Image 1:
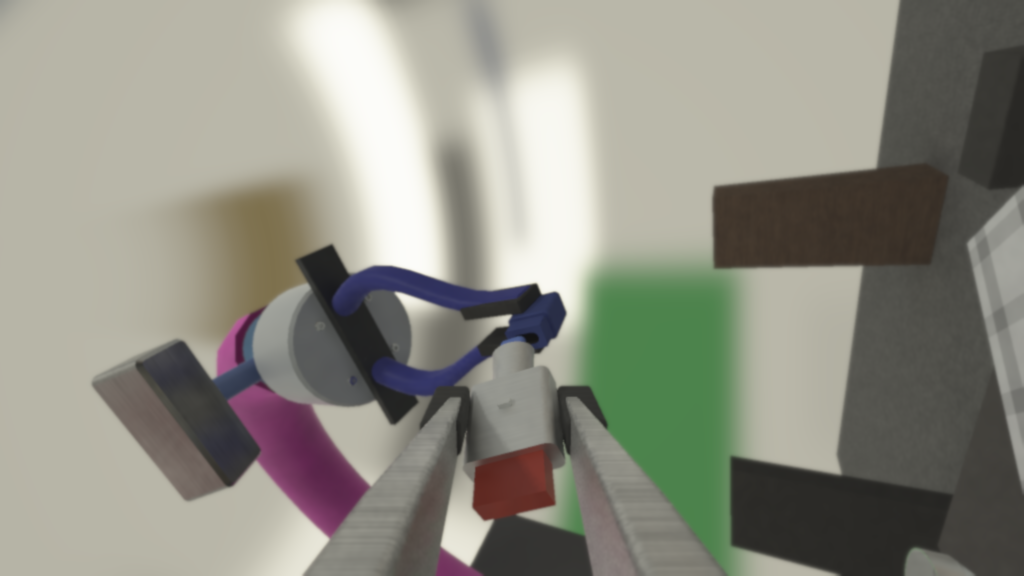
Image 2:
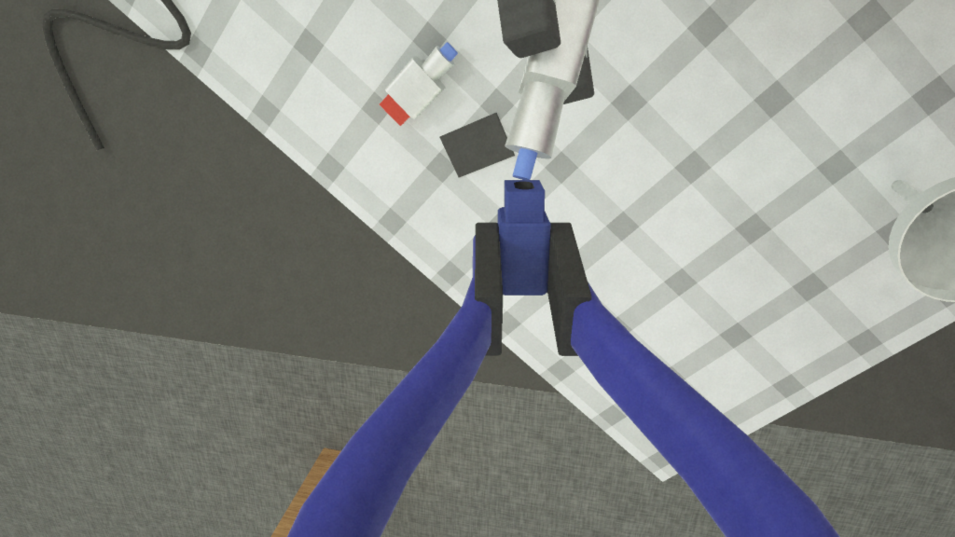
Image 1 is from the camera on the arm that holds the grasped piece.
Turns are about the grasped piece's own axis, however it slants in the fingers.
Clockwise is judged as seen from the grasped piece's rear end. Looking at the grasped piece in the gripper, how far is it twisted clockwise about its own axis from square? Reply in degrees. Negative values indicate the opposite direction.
-22.7
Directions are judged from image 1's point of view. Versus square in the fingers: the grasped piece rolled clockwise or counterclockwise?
counterclockwise
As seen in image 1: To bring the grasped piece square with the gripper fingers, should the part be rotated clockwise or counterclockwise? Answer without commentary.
clockwise
